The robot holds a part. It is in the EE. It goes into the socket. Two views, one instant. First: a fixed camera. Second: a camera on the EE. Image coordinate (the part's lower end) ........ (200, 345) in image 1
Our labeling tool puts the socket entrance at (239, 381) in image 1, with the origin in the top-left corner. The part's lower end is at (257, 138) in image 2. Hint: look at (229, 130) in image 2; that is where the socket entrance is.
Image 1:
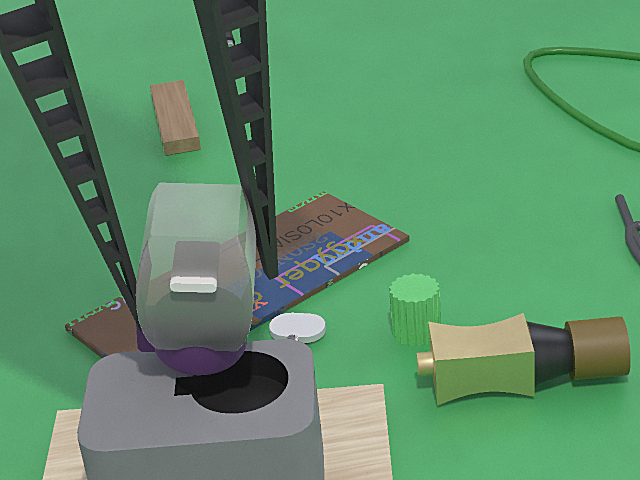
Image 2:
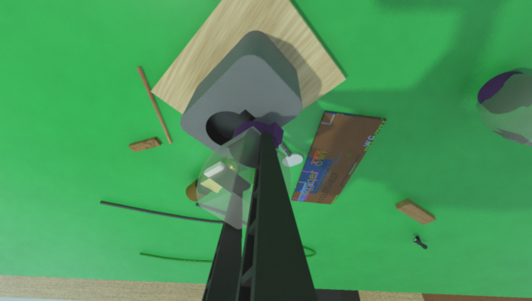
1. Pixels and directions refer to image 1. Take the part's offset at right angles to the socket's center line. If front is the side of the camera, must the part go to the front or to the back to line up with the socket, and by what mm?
To the front, 14.9 mm.
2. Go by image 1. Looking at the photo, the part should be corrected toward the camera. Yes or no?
Yes
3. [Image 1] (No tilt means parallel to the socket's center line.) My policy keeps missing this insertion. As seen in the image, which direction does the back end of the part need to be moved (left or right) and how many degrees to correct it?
Left, 6 degrees
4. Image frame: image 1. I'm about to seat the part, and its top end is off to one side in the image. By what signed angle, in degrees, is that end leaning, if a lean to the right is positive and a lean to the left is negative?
6°
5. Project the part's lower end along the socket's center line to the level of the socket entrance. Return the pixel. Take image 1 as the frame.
(202, 357)
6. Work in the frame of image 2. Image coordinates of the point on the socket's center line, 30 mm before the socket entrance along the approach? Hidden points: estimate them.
(221, 165)
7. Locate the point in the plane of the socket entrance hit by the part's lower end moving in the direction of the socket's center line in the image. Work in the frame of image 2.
(257, 133)
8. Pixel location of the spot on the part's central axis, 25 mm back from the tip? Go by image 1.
(198, 282)
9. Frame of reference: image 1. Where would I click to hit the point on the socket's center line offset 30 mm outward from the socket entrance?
(227, 301)
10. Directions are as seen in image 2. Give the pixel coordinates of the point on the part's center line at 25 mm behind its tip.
(248, 168)
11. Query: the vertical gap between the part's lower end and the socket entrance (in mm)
4.8
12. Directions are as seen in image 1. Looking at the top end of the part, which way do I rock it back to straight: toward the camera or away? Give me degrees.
Away from the camera, 5°
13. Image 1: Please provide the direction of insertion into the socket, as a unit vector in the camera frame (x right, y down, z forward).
[0.09, 0.84, 0.54]
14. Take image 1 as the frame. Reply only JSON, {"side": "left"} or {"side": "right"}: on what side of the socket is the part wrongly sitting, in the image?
{"side": "left"}
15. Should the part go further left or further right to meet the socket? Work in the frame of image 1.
right
